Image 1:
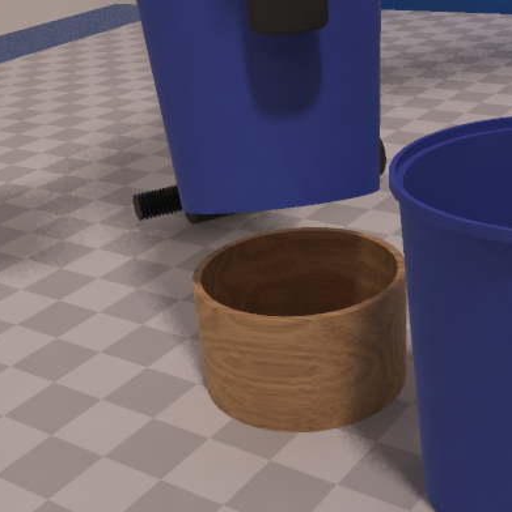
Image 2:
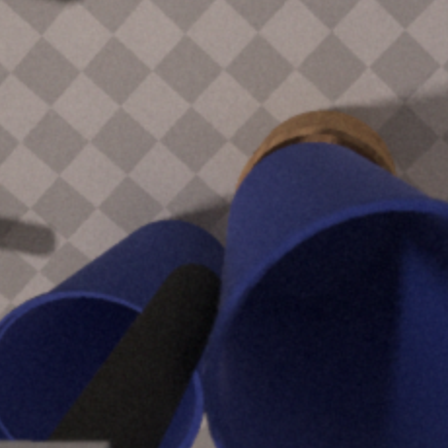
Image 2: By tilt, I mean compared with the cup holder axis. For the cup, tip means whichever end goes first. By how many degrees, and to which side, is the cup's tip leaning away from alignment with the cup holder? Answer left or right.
15 degrees, left
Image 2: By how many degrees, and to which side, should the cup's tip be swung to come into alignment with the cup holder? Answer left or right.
15 degrees, right
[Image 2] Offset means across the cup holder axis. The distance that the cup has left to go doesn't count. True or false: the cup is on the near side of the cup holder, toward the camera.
True
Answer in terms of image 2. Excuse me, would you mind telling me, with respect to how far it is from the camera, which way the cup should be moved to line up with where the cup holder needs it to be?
Farther from the camera
